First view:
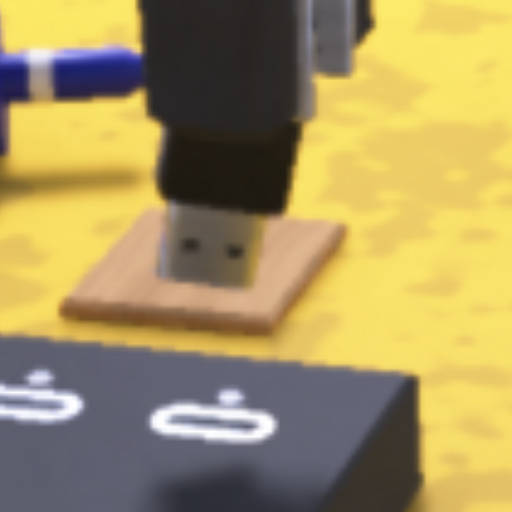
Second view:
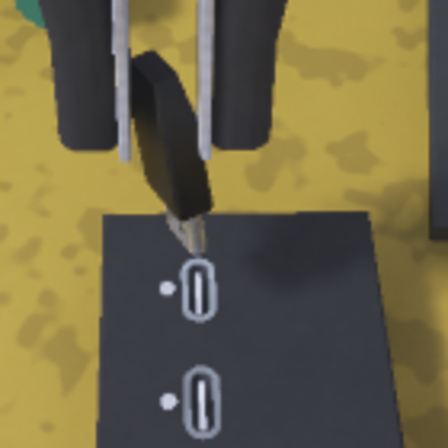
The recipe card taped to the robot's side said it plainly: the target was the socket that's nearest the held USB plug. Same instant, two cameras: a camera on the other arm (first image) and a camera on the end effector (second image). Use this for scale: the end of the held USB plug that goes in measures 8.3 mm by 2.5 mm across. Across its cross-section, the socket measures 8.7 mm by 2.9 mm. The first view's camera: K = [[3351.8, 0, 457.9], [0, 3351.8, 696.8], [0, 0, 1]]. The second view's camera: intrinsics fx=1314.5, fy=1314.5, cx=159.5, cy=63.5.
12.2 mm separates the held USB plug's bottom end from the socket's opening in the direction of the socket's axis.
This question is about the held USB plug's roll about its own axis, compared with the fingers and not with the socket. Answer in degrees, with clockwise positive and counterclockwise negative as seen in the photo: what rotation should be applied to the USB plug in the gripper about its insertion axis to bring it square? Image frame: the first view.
+25°

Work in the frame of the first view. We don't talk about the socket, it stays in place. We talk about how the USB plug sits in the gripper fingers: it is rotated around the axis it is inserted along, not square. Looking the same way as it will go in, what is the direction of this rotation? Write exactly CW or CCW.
CCW

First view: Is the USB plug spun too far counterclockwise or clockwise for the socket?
Counterclockwise

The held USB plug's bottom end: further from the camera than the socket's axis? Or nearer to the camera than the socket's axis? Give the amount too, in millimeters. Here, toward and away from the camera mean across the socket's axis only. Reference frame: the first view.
further, 1.5 mm

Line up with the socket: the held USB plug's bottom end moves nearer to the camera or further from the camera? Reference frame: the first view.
nearer

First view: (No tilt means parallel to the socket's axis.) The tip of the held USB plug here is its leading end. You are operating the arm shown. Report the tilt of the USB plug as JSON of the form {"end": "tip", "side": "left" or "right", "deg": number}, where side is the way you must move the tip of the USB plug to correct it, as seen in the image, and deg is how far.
{"end": "tip", "side": "right", "deg": 14}

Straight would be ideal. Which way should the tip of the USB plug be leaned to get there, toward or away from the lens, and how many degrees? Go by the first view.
Away from the lens, 4°

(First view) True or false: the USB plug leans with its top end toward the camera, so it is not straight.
False
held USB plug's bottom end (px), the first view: x=204, y=281
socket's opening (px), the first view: x=213, y=423
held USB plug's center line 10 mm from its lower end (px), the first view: x=225, y=165
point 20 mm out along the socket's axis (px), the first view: x=194, y=199
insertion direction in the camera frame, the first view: [0.04, 0.86, 0.52]
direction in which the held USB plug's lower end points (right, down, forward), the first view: [-0.21, 0.88, 0.42]
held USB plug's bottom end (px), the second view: x=188, y=237
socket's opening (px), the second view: x=198, y=289
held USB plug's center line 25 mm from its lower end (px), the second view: x=156, y=80
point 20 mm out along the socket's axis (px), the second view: x=200, y=196
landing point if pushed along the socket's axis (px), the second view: x=187, y=291
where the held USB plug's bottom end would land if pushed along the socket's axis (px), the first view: x=215, y=415

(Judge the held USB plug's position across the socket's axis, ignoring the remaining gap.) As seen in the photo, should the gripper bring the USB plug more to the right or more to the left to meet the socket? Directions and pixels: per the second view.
It should bring it more to the right.
